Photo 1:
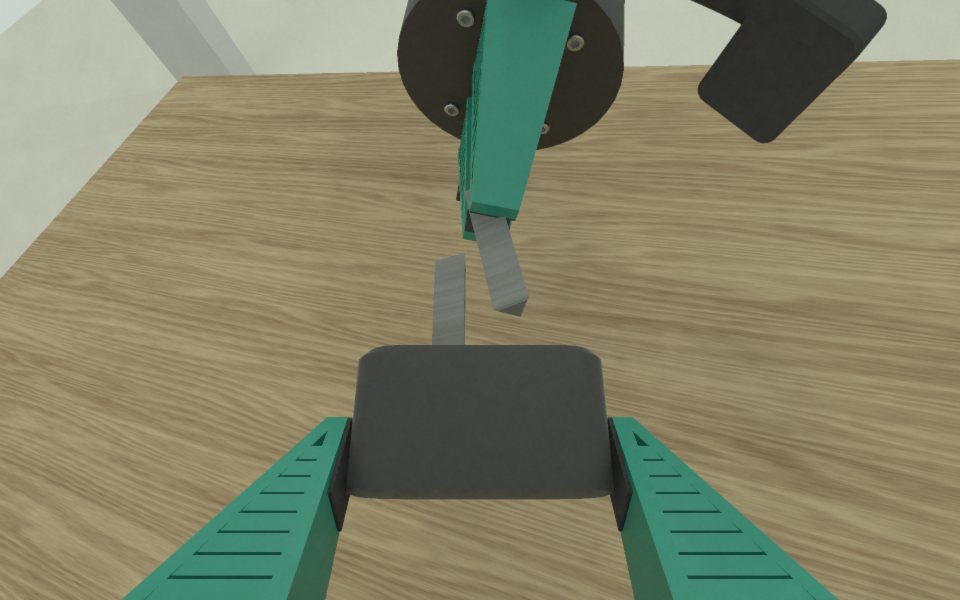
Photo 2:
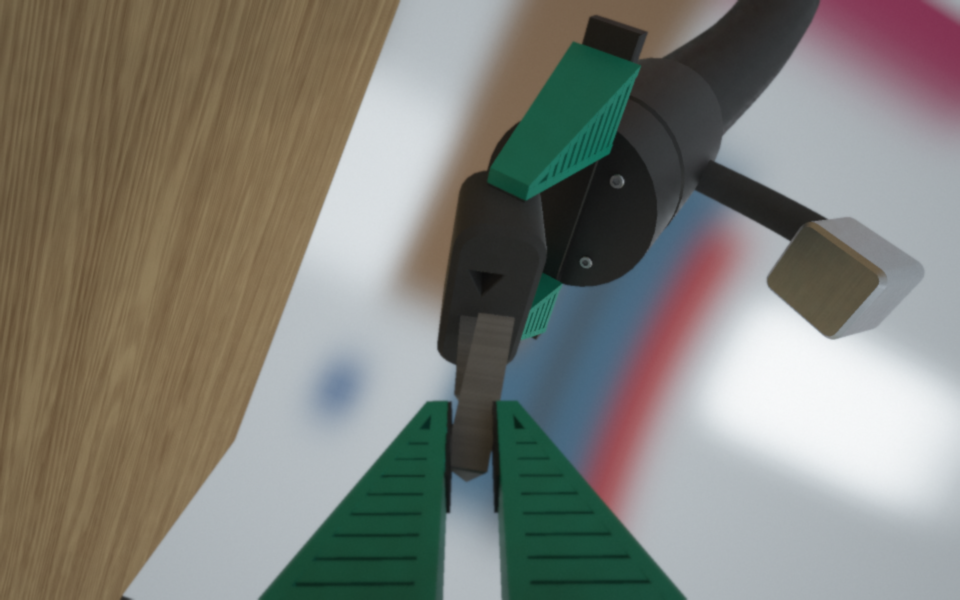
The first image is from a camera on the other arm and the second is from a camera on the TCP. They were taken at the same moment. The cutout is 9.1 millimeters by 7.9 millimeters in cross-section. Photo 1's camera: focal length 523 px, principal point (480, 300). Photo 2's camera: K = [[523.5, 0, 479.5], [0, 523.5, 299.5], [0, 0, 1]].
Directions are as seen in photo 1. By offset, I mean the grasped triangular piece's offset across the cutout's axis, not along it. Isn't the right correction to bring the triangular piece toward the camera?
No

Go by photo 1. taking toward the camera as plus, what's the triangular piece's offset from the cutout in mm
+4 mm

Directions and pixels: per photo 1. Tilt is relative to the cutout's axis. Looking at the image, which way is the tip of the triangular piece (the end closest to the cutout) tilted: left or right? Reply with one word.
right

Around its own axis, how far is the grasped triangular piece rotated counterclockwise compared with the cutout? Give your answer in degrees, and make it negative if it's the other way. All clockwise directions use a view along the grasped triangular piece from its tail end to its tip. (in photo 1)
9

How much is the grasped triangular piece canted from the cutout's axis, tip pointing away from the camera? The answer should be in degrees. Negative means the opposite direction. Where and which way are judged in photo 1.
-6

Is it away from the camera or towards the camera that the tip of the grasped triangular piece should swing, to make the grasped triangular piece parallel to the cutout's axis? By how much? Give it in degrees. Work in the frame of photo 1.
6 degrees away
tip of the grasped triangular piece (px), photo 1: (514, 309)
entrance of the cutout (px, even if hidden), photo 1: (523, 363)
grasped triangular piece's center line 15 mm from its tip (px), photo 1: (500, 258)
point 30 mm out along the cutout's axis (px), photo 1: (519, 249)
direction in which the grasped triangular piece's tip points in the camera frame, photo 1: [0.20, 0.83, -0.52]
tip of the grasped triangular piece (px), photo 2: (496, 320)
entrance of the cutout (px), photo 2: (484, 280)
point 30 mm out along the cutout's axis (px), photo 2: (481, 371)
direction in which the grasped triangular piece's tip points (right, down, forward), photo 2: [0.18, -0.77, 0.61]
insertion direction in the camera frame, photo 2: [0.03, -0.66, 0.75]
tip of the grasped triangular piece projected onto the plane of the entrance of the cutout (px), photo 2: (497, 288)
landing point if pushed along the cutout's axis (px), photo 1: (516, 358)
